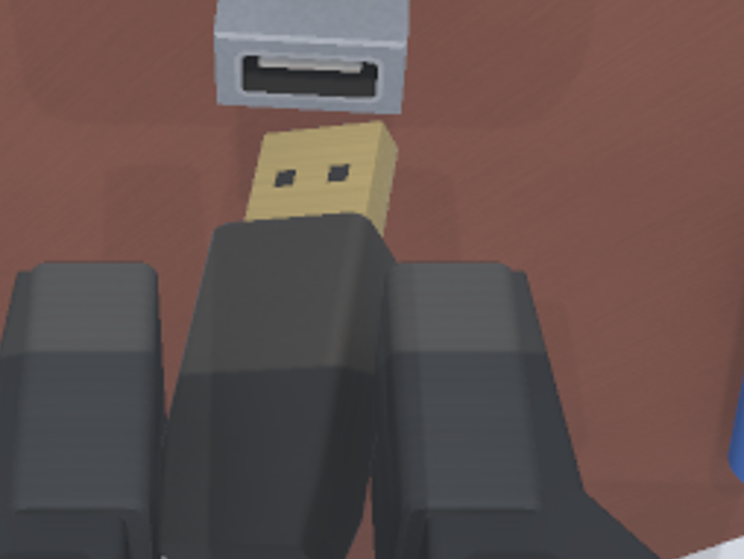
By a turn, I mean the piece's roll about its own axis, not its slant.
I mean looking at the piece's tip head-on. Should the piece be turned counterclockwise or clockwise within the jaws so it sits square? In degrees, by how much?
Counterclockwise, 25°
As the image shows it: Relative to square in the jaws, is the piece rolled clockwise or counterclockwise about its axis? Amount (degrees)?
Counterclockwise, 25°
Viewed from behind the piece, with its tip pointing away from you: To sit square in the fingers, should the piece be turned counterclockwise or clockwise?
Clockwise
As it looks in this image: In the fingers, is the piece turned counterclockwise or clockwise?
Counterclockwise
